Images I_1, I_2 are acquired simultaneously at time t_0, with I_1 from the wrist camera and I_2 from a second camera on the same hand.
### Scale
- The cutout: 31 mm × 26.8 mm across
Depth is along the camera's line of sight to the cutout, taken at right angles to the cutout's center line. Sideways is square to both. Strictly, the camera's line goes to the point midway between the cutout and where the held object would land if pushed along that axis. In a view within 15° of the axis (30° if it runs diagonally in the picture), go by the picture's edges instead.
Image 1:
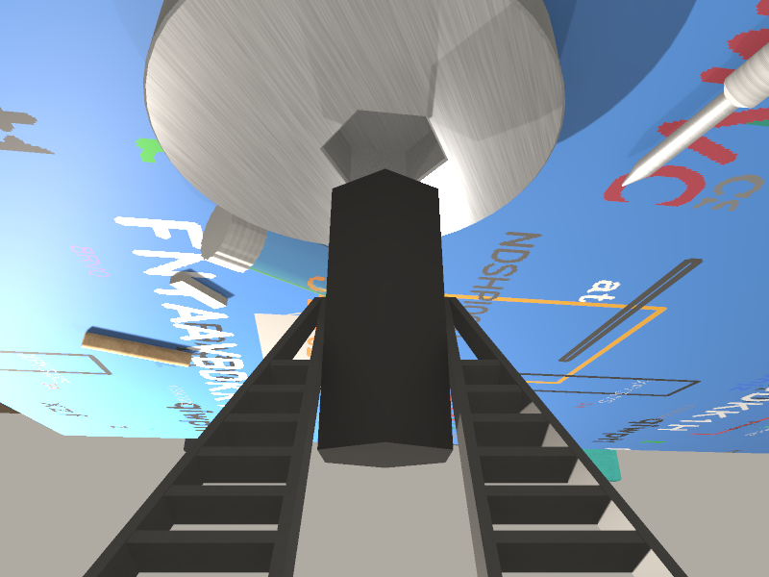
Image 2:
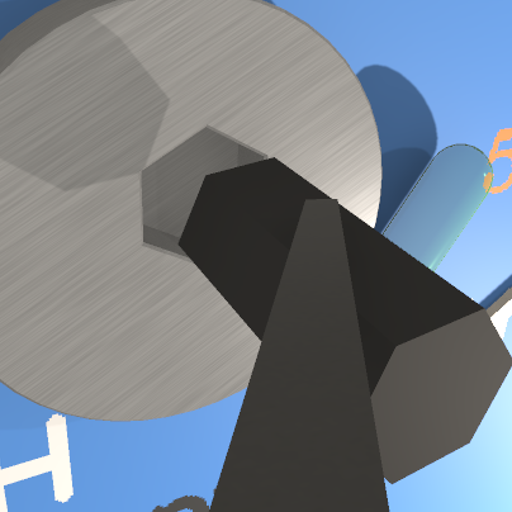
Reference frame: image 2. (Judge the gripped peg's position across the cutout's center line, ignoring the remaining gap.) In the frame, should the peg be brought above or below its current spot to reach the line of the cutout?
Below
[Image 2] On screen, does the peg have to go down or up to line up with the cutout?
Down
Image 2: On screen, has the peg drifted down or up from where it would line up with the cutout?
Up
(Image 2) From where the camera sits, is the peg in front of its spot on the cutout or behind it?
behind
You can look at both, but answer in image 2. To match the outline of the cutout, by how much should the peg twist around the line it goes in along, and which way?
Anticlockwise, 22°.
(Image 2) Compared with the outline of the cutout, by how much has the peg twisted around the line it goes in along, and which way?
Clockwise, 22°.
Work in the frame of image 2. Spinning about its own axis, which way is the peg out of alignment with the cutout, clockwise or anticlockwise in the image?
It's out clockwise.
